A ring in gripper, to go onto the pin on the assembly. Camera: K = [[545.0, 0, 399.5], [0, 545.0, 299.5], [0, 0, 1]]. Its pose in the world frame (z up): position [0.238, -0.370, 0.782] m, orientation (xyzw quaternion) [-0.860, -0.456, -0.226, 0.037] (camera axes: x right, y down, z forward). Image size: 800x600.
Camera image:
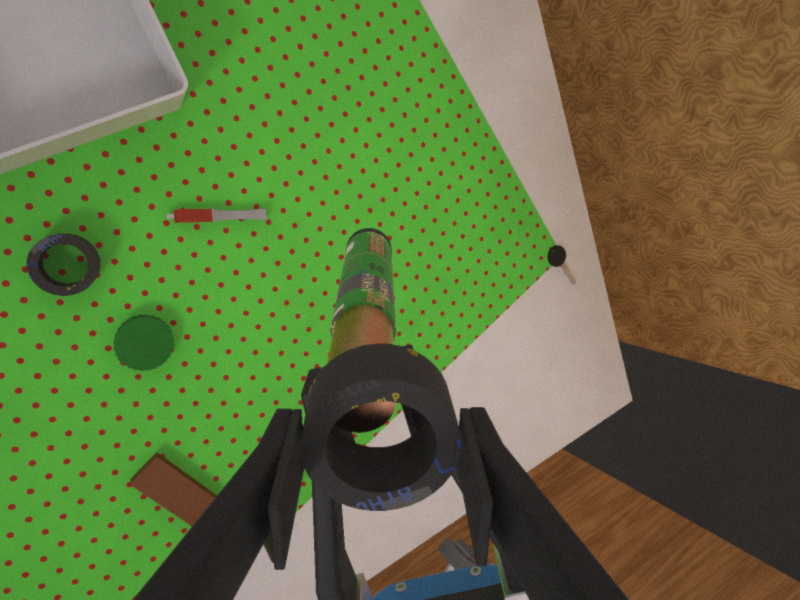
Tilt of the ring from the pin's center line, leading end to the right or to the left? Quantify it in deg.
2° left

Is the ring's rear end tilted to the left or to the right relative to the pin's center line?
right

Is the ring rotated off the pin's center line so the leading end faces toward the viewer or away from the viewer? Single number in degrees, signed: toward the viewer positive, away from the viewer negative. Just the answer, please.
0

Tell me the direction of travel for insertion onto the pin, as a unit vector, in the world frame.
[0.00, 0.45, -0.89]

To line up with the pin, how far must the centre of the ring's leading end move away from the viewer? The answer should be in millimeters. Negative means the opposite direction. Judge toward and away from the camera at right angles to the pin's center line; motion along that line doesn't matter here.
-0.1

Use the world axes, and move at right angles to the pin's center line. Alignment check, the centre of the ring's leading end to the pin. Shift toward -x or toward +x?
-x

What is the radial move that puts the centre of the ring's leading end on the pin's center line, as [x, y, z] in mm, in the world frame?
[-3.5, -4.8, -2.4]
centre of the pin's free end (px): (358, 401)
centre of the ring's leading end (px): (379, 406)
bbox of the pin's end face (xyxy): [320, 369, 395, 432]
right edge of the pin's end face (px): (395, 402)
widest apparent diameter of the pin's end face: 75 px
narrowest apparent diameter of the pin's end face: 63 px
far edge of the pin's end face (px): (357, 432)
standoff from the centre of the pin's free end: 2.1 mm
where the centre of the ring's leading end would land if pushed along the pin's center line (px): (379, 402)
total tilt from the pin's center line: 2°
